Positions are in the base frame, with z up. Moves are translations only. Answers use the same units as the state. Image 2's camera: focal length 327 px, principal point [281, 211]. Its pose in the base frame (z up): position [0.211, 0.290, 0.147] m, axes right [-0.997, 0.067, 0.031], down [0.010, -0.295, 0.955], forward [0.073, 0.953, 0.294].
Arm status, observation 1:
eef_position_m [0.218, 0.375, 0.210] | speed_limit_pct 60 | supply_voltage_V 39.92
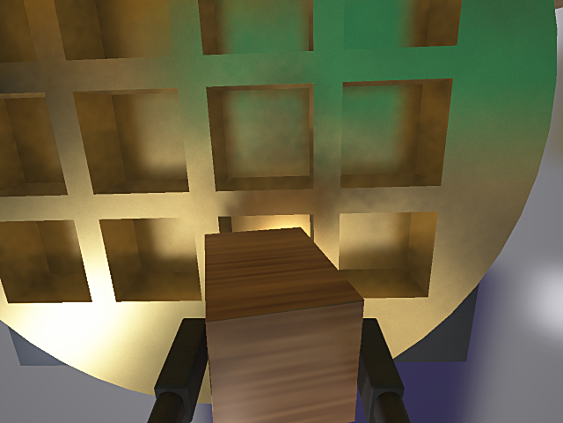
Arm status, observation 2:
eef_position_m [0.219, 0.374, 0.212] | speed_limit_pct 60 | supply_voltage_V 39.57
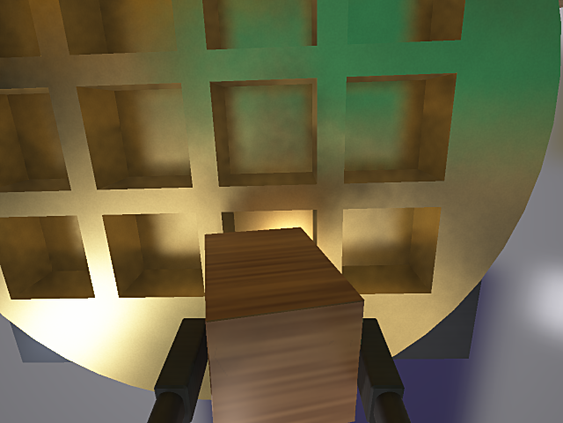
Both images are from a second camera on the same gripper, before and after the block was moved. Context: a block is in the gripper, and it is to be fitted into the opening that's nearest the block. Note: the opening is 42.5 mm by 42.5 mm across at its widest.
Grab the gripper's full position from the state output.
[0.219, 0.374, 0.212]
